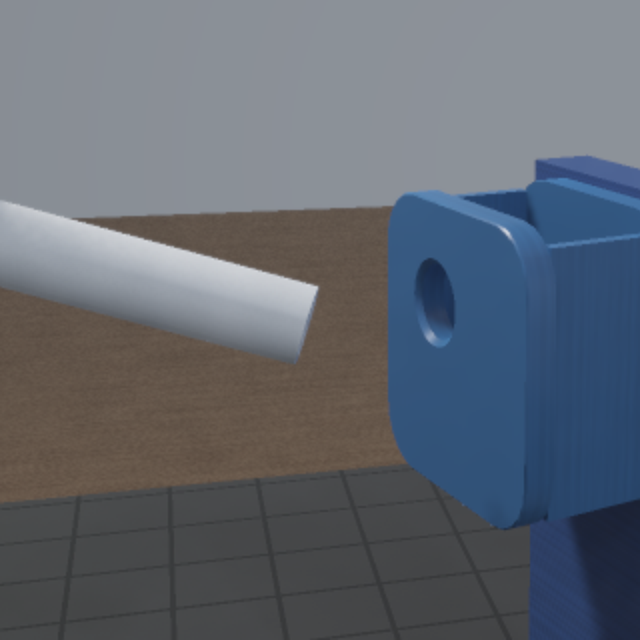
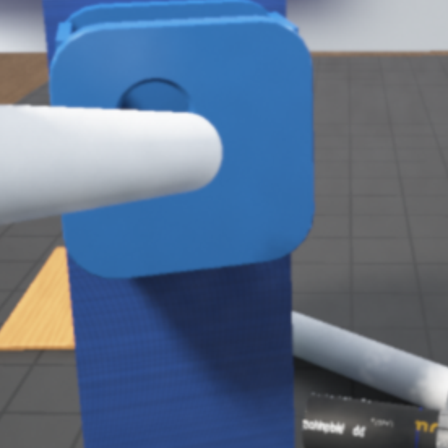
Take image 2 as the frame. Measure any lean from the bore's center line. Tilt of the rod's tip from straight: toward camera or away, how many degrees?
Away, 24°
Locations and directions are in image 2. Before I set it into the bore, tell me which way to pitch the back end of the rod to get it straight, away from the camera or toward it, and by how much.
Away from the camera by 24°
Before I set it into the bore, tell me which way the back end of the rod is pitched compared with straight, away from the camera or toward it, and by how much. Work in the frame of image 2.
Toward the camera by 24°
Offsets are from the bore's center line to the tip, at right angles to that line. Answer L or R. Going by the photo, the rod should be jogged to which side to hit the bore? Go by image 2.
L
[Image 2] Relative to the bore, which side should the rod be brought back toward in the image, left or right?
Left
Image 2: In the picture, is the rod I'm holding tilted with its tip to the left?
No
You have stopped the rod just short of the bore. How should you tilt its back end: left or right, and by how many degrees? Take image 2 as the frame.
Right, 23°
